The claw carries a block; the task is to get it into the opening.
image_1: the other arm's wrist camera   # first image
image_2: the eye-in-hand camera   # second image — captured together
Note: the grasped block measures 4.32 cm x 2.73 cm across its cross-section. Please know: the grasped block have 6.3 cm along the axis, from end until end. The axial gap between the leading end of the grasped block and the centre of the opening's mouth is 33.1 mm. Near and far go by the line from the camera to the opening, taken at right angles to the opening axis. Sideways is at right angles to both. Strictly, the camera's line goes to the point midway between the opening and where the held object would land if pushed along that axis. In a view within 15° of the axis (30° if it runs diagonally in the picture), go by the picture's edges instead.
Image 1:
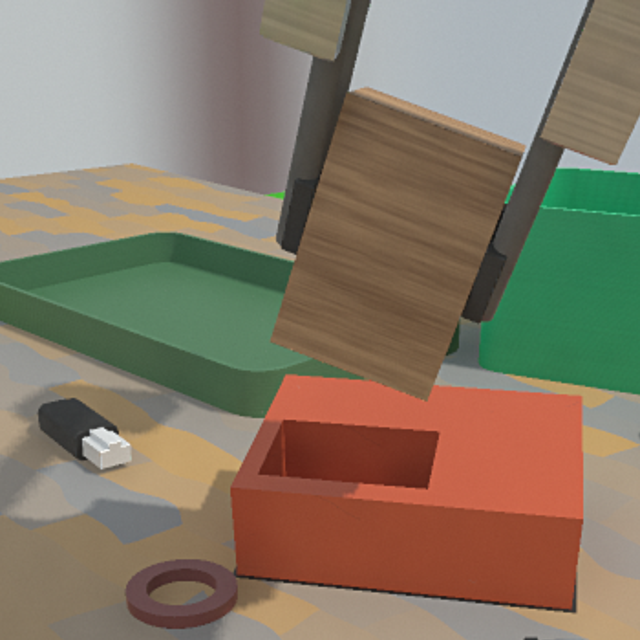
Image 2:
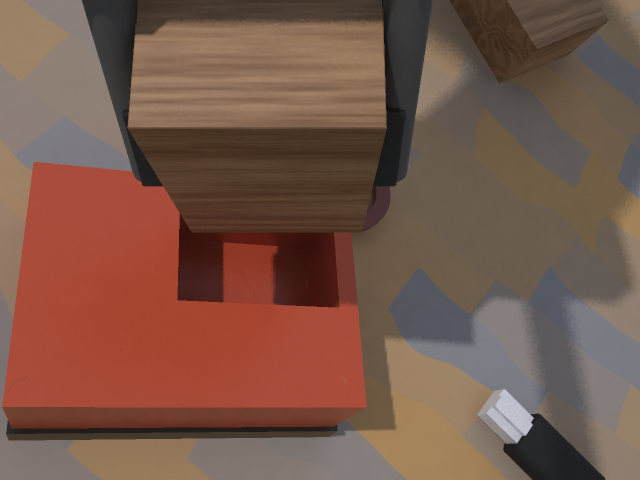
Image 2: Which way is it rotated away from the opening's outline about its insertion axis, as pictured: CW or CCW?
CW
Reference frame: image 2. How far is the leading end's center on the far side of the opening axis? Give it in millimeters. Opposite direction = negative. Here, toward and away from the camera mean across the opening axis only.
4
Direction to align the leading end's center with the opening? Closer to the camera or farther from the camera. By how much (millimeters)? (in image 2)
closer, 4 mm
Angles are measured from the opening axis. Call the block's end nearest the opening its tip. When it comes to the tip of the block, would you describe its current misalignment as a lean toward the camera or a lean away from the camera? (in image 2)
Away
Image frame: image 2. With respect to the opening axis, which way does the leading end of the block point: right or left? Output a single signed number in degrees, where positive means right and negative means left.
11.3
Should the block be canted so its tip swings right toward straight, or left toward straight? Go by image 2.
Left
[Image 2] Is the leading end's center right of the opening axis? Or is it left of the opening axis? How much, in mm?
left, 5 mm
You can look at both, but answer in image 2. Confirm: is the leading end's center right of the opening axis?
no
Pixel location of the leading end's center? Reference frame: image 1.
(357, 357)
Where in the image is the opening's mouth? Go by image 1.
(351, 452)
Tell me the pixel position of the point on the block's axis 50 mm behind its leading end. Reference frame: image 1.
(421, 173)
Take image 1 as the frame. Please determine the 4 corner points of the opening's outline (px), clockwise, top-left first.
(283, 419), (440, 431), (427, 489), (257, 474)
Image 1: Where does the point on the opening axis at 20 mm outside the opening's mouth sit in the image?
(351, 390)
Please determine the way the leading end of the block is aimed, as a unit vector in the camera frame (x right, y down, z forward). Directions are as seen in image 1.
[-0.30, 0.85, 0.44]
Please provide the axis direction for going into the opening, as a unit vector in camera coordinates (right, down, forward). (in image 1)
[0.02, 0.84, 0.55]
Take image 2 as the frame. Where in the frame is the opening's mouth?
(259, 253)
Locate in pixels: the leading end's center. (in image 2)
(277, 182)
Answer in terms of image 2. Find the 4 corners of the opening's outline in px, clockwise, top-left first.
(180, 198), (332, 212), (339, 307), (177, 300)
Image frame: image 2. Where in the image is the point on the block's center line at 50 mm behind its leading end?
(264, 91)
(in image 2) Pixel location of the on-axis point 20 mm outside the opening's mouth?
(276, 224)
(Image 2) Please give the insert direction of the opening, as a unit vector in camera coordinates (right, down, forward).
[-0.29, 0.41, 0.86]
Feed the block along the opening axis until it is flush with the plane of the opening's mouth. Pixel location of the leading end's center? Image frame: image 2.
(250, 235)
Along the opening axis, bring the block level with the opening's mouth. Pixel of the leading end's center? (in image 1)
(357, 463)
